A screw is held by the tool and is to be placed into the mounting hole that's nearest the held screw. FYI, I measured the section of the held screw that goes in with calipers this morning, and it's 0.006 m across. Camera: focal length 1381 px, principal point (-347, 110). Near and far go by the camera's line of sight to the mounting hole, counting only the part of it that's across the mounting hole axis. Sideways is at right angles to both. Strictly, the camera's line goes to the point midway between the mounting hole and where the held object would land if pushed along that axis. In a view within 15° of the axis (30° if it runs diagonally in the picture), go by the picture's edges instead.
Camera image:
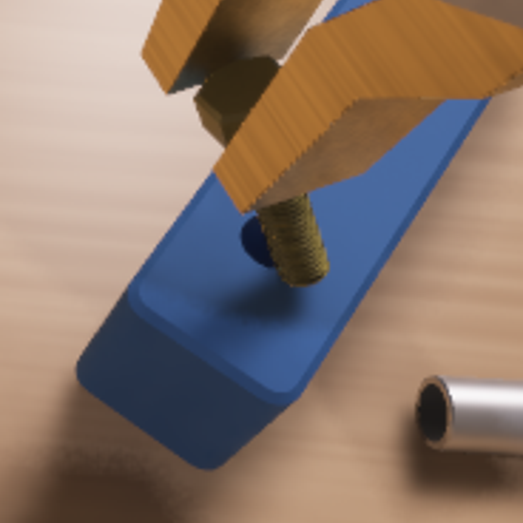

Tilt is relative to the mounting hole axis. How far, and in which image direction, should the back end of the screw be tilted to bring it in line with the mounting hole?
32° to the right

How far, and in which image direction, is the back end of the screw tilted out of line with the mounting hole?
32° to the left

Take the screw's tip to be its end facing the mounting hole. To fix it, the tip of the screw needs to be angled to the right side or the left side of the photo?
It needs to be angled to the left side.

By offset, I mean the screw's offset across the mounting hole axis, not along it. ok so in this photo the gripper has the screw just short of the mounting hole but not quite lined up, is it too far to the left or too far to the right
too far to the right

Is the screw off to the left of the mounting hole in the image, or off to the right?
It's off to the right.

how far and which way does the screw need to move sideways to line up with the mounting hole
4.7 mm left

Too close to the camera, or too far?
Too close.
